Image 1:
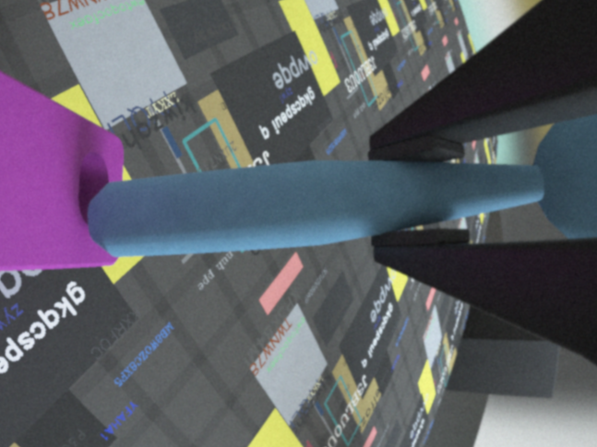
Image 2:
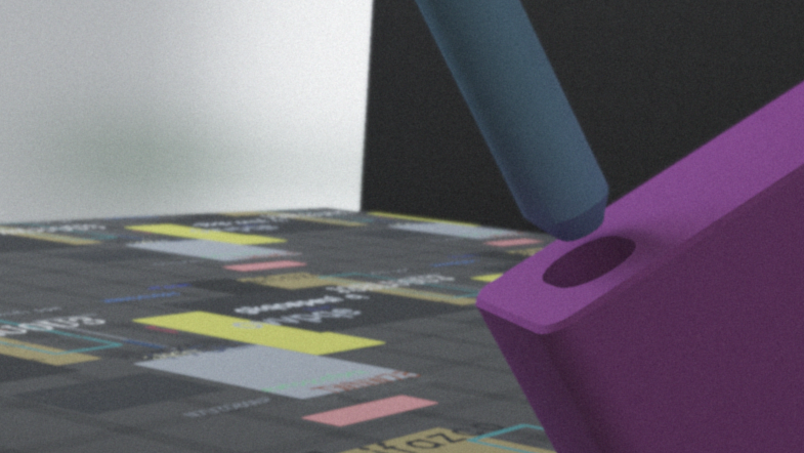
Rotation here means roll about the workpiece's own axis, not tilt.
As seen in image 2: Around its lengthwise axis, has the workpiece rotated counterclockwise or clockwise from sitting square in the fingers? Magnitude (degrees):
0.0°

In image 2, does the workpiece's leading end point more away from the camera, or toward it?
Away

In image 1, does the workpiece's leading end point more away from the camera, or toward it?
Away
